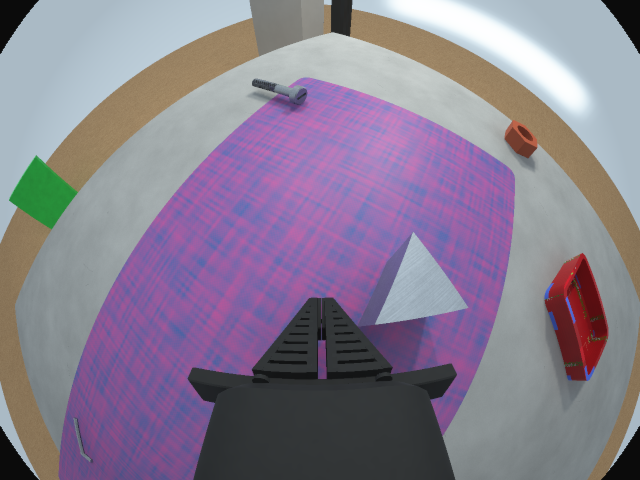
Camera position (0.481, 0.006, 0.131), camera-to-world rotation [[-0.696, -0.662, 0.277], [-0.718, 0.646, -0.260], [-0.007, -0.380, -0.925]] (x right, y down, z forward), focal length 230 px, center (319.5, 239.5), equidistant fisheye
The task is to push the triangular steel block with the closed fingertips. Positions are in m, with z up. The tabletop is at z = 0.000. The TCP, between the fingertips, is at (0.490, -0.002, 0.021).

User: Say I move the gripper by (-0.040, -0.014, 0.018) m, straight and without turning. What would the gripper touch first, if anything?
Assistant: The triangular steel block

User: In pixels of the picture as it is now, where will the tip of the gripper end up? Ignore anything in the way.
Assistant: (412, 341)
